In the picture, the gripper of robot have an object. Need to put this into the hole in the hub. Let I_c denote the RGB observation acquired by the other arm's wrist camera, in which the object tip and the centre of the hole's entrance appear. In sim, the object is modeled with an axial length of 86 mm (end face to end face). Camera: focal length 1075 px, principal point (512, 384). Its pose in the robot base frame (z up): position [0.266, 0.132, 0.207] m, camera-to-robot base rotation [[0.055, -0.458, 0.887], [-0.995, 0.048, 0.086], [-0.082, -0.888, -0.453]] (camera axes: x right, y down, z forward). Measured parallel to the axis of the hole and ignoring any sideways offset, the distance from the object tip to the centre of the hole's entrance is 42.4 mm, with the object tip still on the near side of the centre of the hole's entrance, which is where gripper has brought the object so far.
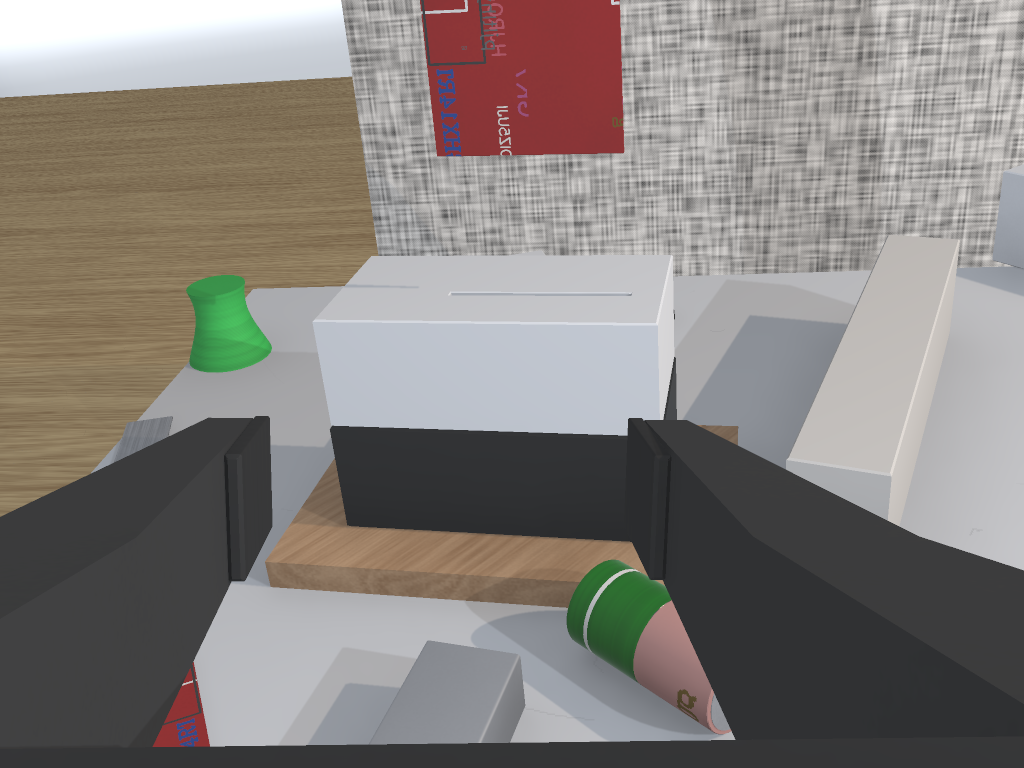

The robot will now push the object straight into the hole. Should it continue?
Yes. It's lined up and straight, so guide it straight in.
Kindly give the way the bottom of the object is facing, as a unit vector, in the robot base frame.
[0.00, 0.01, -1.00]
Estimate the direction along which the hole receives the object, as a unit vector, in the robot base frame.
[0.00, 0.00, -1.00]
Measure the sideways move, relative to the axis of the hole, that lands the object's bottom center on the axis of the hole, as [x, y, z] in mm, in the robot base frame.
[-0.2, 0.2, 0.0]
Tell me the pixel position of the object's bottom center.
(529, 154)
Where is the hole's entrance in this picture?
(538, 293)
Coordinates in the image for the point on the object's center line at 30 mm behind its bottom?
(521, 45)
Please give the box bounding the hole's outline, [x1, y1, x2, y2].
[449, 291, 630, 295]
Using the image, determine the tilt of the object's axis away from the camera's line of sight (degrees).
75 deg
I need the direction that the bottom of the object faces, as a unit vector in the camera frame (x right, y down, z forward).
[0.08, 0.89, 0.46]
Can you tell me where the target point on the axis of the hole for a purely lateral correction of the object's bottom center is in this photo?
(528, 155)
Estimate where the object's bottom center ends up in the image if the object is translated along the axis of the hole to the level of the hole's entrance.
(539, 293)
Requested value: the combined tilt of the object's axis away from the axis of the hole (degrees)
0 deg
